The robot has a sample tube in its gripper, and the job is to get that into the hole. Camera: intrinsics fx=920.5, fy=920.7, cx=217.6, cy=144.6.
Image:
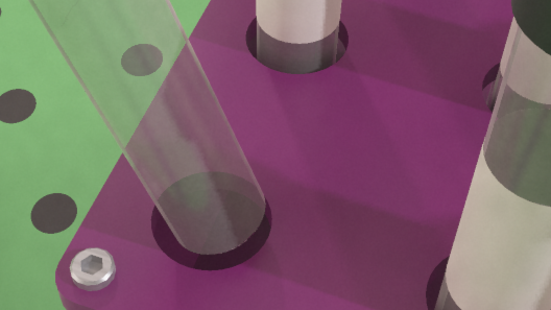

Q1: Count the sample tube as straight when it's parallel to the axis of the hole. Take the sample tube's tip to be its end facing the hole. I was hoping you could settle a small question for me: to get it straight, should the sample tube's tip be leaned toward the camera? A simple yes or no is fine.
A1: No

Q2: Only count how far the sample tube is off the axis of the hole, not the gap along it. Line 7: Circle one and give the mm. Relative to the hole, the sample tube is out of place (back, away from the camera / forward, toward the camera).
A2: Forward, toward the camera, 1 mm

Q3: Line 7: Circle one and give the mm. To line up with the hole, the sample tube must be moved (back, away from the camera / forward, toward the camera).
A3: Back, away from the camera, 1 mm

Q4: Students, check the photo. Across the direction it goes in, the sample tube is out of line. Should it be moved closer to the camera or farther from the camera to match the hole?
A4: Farther

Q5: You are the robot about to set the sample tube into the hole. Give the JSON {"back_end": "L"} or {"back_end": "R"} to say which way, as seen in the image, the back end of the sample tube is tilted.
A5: {"back_end": "L"}

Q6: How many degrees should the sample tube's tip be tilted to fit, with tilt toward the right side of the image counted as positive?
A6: -18°

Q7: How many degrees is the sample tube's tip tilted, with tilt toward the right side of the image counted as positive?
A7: 18°

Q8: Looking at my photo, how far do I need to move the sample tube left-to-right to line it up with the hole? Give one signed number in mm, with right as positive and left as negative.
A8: -1 mm

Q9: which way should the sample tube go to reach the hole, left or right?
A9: left
